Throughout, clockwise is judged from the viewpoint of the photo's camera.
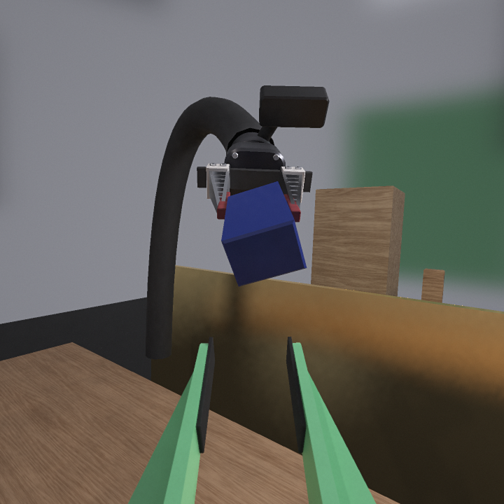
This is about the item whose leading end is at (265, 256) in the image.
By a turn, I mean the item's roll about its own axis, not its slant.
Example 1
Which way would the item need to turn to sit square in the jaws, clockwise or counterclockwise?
Clockwise
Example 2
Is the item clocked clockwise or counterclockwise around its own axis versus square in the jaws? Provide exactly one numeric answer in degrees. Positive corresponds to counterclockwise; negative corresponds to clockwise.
20
